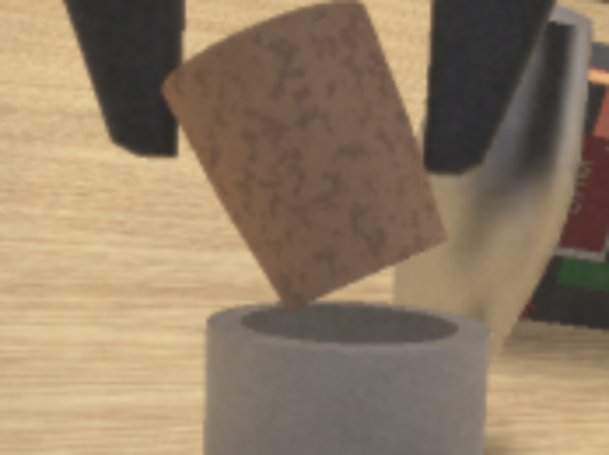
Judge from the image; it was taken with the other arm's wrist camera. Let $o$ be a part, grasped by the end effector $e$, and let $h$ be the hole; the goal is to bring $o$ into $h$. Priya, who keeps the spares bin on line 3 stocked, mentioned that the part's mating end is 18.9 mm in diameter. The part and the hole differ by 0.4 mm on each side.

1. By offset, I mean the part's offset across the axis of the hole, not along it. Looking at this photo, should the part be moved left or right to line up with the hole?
It should be moved left.
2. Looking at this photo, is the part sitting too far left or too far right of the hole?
It's sitting too far right.
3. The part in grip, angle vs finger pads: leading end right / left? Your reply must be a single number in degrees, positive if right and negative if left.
28
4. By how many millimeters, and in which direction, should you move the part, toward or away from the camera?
3.3 mm toward the camera
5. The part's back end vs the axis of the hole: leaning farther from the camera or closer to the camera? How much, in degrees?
Farther, 8°
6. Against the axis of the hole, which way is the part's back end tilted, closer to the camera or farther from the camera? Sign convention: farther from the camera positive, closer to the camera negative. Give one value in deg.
8
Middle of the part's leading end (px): (368, 275)
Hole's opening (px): (351, 323)
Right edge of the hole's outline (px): (458, 327)
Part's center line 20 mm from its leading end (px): (277, 77)
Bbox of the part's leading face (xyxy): [288, 240, 447, 311]
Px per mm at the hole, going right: 11.1
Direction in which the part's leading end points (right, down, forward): [0.41, 0.91, 0.06]
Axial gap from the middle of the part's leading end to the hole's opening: 0.0040 m
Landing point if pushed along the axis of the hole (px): (366, 317)
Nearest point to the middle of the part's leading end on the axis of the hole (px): (352, 279)
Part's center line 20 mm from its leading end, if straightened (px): (378, 55)
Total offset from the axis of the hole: 0.0036 m
